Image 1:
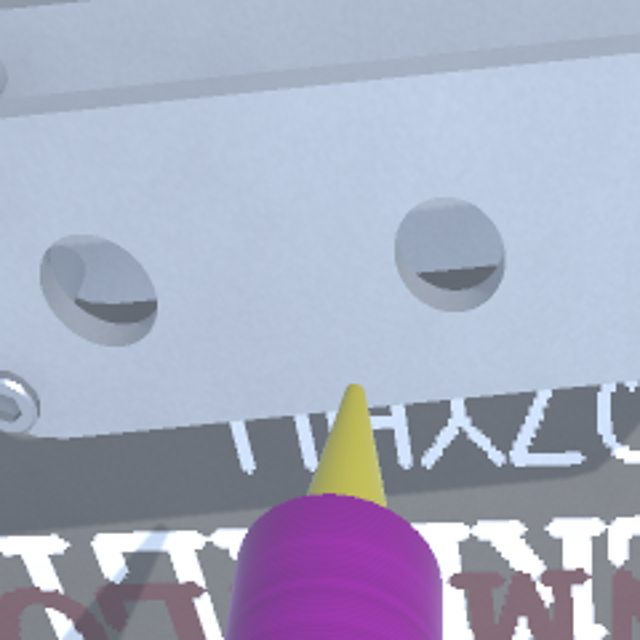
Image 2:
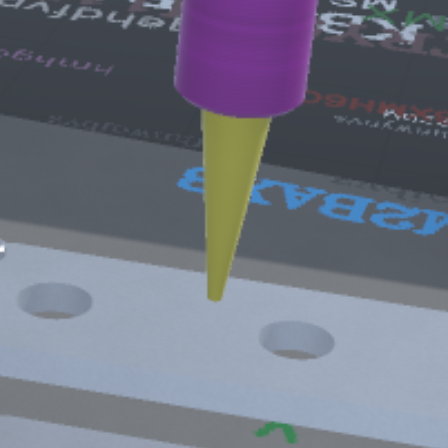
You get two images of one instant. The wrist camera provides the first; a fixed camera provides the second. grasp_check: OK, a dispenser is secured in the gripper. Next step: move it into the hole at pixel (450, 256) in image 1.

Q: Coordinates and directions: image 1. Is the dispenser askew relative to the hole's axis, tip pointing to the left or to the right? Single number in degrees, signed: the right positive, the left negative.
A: -1
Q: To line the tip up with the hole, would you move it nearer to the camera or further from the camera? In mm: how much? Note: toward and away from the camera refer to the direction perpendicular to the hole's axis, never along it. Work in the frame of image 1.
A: 12.1 mm nearer
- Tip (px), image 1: (355, 393)
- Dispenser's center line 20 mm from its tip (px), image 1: (347, 497)
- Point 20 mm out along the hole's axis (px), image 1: (446, 349)
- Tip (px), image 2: (214, 297)
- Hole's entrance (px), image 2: (296, 339)
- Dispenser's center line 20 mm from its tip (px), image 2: (229, 177)
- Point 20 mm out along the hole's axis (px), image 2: (309, 224)
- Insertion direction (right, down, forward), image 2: [-0.10, 0.93, 0.36]
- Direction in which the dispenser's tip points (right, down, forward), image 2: [-0.12, 0.92, 0.36]
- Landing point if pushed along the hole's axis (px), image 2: (209, 355)
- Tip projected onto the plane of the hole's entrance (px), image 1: (360, 348)
